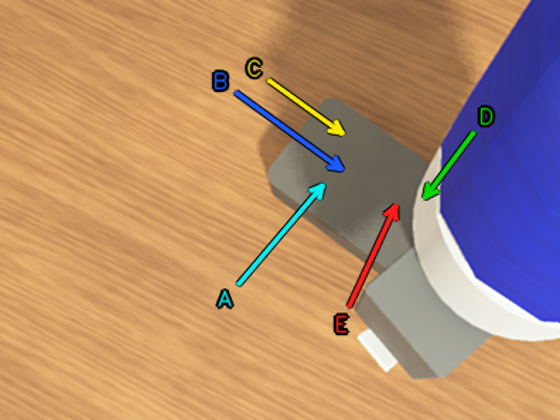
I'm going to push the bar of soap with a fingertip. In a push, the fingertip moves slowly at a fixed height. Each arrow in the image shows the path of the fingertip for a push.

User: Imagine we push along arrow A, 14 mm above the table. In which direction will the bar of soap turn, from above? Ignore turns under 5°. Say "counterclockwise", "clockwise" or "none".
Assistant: clockwise
